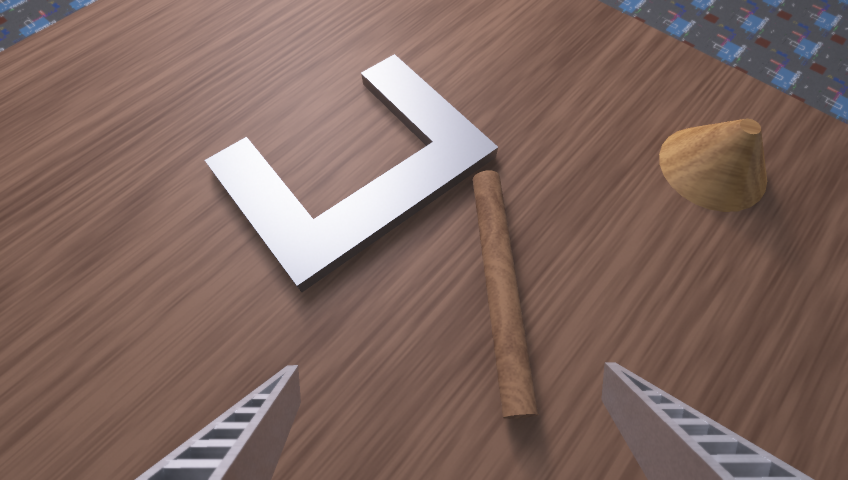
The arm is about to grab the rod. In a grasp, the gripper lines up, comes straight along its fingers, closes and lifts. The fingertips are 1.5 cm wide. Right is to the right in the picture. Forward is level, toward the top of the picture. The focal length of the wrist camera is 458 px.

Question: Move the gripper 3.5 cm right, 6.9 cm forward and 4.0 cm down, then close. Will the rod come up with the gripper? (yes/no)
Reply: no

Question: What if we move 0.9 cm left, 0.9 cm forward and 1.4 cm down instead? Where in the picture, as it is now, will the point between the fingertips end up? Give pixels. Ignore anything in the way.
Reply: (425, 366)

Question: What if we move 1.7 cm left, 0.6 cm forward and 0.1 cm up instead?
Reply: (404, 365)

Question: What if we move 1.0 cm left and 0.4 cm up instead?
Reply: (424, 380)

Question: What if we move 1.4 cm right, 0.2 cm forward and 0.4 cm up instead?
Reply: (491, 374)

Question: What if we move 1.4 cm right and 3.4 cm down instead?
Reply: (479, 397)
